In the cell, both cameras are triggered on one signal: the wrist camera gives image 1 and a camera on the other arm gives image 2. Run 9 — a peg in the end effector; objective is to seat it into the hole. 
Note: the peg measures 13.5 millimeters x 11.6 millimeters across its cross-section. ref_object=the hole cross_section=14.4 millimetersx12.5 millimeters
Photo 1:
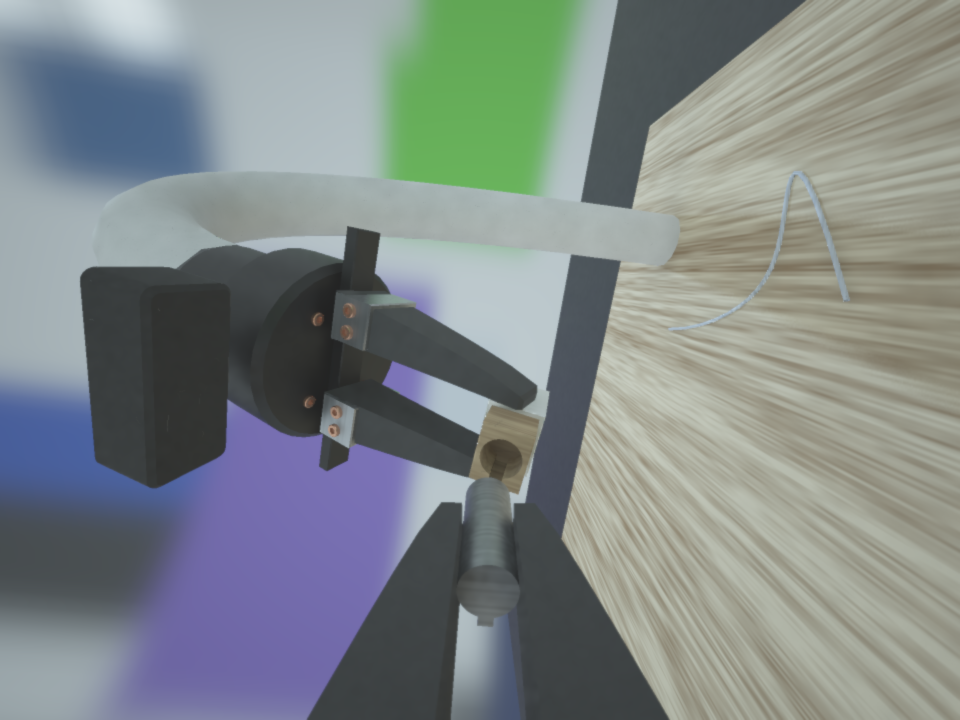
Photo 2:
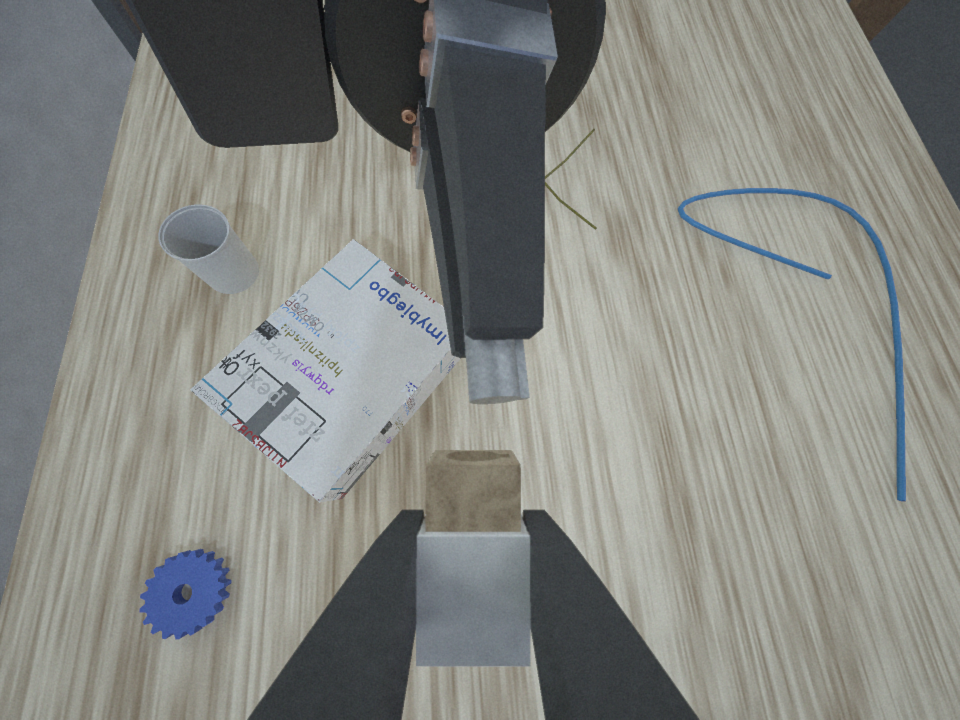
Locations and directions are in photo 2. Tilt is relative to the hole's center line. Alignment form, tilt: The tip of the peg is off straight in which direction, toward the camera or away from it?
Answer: The tip is off straight by 11° toward the camera.

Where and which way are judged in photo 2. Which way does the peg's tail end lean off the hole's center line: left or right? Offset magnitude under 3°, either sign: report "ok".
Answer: left

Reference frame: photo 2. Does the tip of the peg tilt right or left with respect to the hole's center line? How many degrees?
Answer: 5° right

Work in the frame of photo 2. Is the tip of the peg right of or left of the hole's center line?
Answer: right

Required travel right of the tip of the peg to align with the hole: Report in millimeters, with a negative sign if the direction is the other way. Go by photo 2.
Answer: -4.9

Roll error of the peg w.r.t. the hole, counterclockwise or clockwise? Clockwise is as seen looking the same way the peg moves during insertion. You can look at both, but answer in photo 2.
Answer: counterclockwise
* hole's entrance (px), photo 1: (500, 459)
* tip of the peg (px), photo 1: (487, 497)
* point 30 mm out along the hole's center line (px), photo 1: (477, 526)
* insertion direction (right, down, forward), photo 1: [0.23, -0.24, 0.94]
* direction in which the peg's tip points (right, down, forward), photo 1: [0.04, -0.22, 0.98]
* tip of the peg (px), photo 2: (495, 400)
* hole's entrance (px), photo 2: (473, 455)
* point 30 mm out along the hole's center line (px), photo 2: (473, 322)
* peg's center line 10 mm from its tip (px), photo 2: (491, 357)
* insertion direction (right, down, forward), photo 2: [0.00, 1.00, -0.05]
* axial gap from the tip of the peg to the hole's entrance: 12.3 mm
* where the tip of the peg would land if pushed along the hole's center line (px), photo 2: (495, 455)
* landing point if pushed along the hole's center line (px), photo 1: (496, 473)
